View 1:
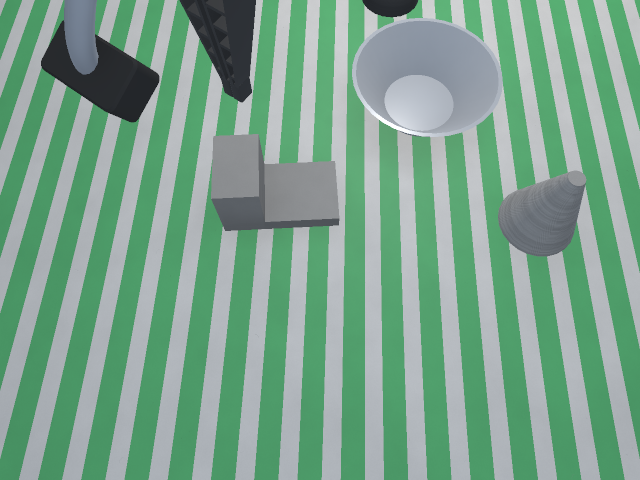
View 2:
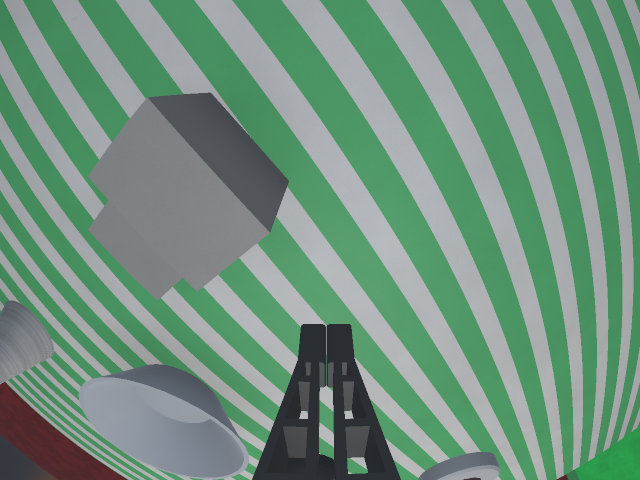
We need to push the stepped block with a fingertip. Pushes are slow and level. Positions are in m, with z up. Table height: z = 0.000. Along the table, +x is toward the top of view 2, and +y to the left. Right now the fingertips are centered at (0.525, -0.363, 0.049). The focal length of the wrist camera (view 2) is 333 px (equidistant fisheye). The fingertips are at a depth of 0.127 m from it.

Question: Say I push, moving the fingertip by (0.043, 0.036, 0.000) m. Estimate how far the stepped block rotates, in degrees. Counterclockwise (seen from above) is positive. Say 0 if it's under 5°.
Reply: 11

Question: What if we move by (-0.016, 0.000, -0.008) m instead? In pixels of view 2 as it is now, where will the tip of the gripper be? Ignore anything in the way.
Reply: (325, 351)

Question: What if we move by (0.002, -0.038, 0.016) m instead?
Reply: (430, 359)

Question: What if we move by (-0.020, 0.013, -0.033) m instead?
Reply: (299, 323)

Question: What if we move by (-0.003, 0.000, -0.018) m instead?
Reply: (326, 315)
